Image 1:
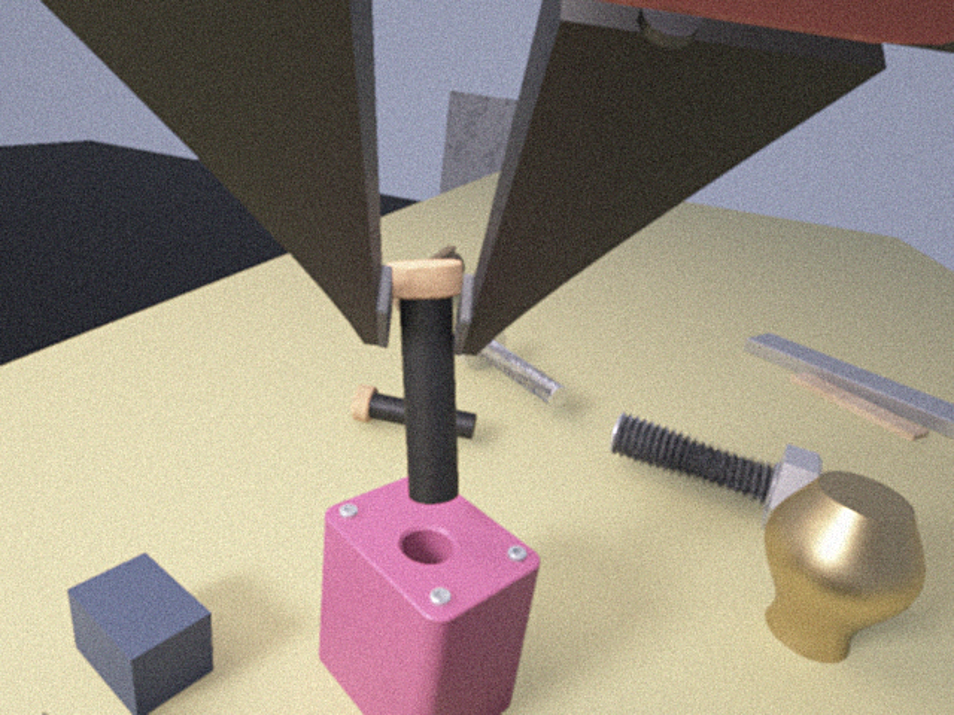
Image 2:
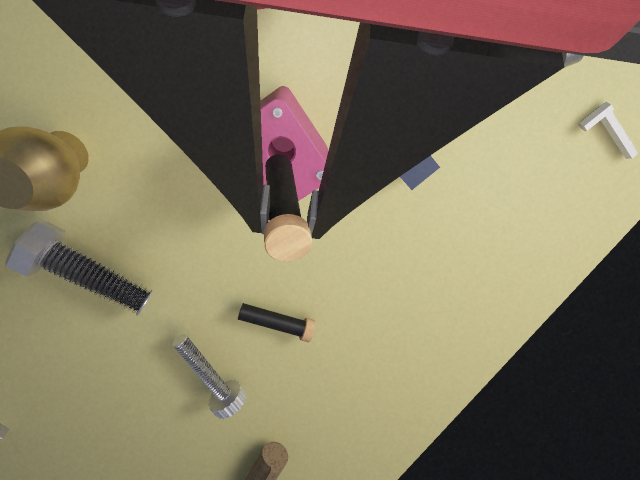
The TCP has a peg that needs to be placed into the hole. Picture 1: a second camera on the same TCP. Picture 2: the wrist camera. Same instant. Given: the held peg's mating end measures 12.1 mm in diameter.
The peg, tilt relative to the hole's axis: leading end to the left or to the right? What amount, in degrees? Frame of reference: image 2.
10° left
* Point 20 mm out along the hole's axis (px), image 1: (436, 473)
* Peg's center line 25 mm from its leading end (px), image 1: (429, 391)
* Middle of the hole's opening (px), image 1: (428, 544)
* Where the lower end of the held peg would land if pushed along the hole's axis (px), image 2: (280, 158)
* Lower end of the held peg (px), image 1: (433, 493)
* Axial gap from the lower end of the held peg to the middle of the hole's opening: 11.8 mm
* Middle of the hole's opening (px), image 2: (281, 151)
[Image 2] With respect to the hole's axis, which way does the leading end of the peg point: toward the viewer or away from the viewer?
Toward
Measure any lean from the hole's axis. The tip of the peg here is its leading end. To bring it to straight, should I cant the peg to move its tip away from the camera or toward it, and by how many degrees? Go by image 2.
Tip away from the camera, 10°
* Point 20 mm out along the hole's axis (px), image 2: (278, 163)
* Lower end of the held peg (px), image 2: (278, 166)
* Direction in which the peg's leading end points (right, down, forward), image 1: [0.02, 0.98, 0.21]
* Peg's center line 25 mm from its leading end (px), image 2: (282, 197)
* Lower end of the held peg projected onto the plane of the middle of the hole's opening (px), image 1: (429, 533)
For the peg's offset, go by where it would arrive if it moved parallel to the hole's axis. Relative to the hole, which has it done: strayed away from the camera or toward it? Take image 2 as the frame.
away
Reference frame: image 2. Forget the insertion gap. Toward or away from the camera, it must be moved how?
Toward the camera
